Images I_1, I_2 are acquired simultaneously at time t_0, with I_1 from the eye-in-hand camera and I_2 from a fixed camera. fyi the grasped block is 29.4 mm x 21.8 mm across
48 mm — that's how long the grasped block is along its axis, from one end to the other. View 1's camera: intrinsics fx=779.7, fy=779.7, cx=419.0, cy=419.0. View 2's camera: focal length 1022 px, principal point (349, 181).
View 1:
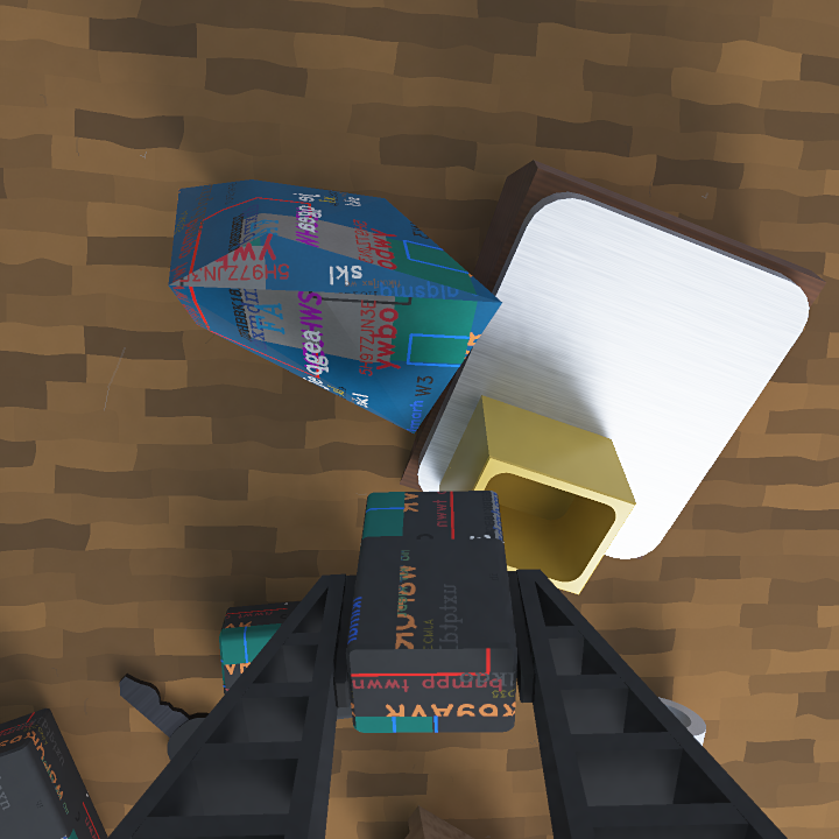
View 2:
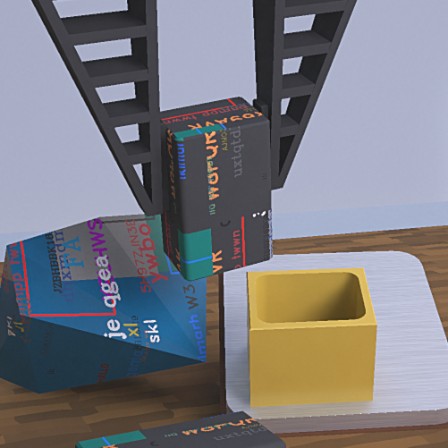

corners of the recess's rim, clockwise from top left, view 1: (495, 468), (622, 509), (574, 585), (453, 549)
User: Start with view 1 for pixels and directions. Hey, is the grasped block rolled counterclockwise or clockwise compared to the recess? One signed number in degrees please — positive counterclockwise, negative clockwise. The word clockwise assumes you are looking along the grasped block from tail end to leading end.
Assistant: 22
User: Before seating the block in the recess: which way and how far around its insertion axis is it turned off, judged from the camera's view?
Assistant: counterclockwise 22°
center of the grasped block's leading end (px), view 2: (218, 255)
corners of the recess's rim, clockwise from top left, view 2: (254, 275), (357, 271), (367, 319), (257, 323)
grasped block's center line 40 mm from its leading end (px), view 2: (212, 140)
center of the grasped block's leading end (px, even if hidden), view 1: (433, 529)
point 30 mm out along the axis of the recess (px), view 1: (552, 613)
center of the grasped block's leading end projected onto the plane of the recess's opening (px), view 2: (219, 296)
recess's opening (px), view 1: (536, 529)
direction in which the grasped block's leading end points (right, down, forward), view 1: [0.02, -0.47, 0.88]
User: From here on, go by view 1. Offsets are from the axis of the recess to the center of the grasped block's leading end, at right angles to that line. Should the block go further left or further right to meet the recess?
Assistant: right
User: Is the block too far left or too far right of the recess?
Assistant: left
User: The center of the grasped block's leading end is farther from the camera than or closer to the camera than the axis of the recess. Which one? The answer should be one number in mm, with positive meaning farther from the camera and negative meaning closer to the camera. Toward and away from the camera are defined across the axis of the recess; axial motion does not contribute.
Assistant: -15
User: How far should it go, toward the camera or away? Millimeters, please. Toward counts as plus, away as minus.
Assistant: -15 mm
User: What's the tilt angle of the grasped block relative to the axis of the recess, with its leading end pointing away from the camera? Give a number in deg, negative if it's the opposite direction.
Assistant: 2
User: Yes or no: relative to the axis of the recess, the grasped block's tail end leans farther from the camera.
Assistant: no
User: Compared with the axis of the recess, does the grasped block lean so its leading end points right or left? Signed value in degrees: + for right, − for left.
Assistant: 0
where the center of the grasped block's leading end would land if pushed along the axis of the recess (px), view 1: (432, 489)
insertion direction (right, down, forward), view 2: [-0.04, 0.88, 0.48]
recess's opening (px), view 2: (309, 296)
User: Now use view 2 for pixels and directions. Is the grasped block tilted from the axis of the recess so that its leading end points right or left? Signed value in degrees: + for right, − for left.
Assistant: 1
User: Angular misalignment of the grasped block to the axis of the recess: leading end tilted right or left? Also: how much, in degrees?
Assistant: right, 1 degree
